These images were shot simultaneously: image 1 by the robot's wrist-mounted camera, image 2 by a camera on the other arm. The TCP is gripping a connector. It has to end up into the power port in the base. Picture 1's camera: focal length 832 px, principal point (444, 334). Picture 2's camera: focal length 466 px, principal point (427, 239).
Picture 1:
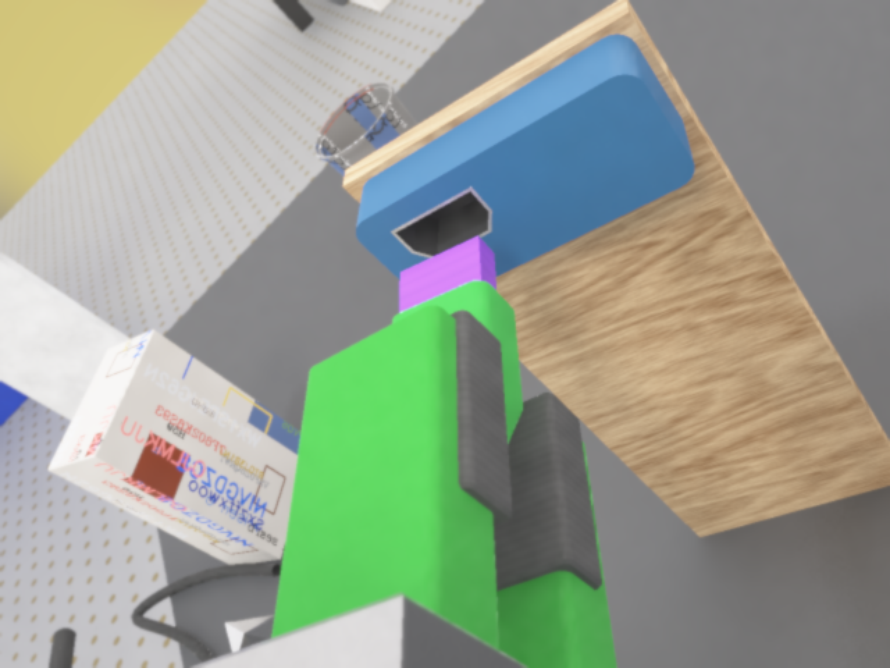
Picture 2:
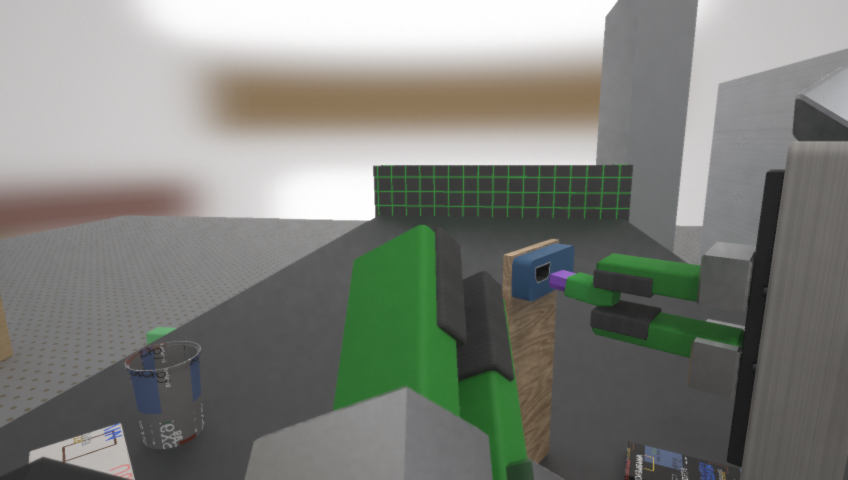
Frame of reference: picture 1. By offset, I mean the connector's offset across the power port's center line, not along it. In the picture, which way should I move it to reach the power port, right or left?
left
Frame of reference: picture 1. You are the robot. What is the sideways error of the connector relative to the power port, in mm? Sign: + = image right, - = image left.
+1 mm
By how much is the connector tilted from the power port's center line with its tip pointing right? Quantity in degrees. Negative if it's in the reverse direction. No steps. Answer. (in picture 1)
-3
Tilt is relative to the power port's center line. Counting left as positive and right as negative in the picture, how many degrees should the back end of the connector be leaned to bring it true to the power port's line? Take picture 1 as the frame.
3°
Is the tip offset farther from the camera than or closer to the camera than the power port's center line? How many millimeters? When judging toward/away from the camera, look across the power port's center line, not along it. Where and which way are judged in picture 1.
2 mm farther
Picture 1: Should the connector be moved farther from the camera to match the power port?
No
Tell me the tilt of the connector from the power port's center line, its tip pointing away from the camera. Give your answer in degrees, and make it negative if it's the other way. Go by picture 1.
-4
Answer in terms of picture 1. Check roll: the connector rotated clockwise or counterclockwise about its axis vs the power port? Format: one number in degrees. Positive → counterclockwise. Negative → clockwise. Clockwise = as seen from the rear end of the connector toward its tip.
-3
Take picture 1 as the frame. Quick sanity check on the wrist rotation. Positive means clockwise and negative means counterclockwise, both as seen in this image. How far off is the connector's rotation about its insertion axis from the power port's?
3°
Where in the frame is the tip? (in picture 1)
(451, 267)
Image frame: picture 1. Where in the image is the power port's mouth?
(447, 228)
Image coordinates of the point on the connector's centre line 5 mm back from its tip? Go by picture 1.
(452, 290)
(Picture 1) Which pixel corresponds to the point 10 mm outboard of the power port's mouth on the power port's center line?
(444, 268)
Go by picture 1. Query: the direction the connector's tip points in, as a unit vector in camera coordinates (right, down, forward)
[-0.02, -0.79, 0.61]
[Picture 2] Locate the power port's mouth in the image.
(542, 272)
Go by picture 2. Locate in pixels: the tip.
(555, 278)
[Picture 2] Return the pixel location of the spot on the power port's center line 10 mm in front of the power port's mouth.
(558, 276)
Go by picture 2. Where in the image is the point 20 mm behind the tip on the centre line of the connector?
(589, 288)
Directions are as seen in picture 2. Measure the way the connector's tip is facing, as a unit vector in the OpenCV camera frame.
[-0.74, -0.22, 0.64]
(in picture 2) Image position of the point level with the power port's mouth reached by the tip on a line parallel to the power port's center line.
(542, 276)
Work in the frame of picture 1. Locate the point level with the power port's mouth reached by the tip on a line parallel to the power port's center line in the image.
(453, 235)
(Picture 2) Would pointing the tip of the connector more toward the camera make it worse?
Yes
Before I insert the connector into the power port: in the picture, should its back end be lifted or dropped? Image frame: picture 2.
Lifted
